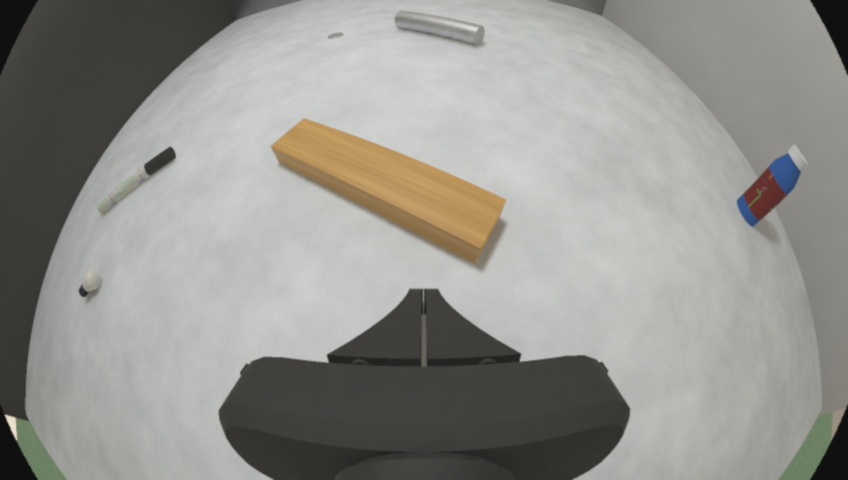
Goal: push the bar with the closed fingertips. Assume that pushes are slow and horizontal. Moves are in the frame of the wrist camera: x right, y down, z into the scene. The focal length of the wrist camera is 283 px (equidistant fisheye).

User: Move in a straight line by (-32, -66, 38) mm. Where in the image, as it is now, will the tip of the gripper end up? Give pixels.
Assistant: (374, 179)

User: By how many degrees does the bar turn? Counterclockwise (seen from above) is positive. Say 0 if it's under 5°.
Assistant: 12

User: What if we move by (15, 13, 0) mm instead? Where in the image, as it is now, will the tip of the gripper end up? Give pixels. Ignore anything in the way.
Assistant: (453, 315)

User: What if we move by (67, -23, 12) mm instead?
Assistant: (539, 245)
